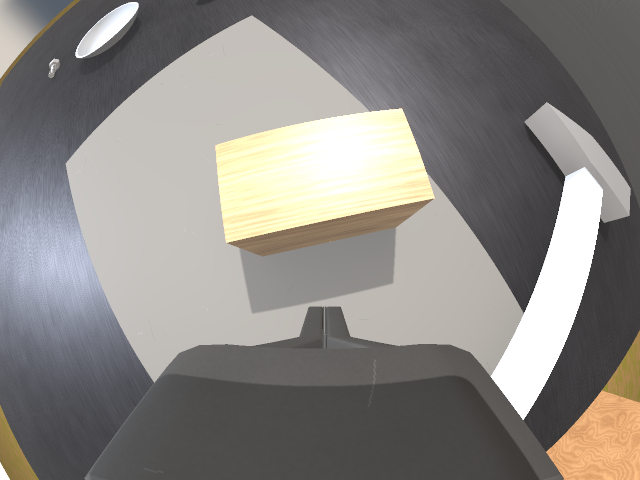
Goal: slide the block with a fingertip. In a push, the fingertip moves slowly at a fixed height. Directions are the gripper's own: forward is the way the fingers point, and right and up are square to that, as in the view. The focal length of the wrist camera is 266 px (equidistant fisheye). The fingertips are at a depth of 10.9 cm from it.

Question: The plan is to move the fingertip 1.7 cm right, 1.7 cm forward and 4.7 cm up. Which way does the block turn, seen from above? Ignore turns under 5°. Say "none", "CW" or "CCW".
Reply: CCW

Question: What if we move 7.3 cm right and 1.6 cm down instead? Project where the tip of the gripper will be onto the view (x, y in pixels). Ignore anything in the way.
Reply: (470, 339)

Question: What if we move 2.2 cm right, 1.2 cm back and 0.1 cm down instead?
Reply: (380, 336)

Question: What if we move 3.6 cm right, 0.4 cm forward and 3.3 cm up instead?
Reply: (411, 241)
